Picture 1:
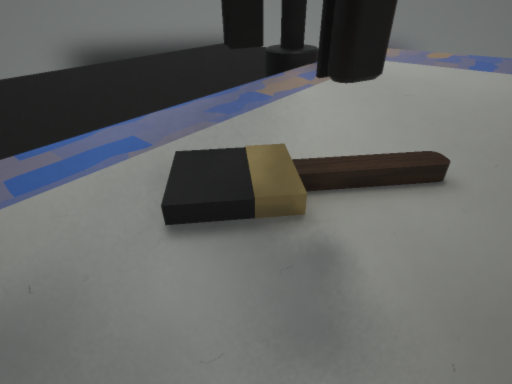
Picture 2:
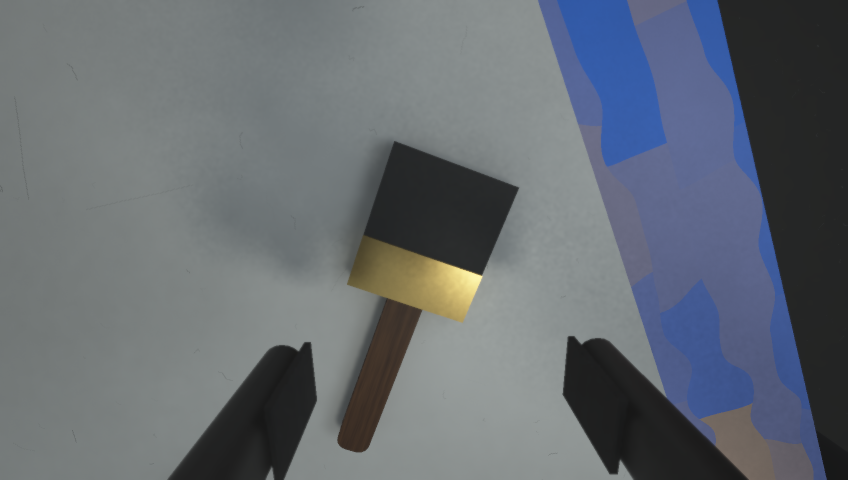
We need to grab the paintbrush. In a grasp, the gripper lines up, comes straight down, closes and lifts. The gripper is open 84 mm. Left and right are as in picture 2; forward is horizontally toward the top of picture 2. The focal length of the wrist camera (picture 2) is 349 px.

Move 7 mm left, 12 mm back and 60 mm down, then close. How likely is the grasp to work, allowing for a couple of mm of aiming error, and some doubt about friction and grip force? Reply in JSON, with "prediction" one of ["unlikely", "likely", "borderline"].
{"prediction": "likely"}

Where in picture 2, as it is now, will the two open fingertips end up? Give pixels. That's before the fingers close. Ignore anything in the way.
[337, 321] and [501, 318]

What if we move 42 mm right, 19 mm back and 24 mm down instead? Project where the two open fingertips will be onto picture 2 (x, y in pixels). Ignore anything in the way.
[436, 375] and [637, 370]

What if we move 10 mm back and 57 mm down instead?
[349, 320] and [517, 317]
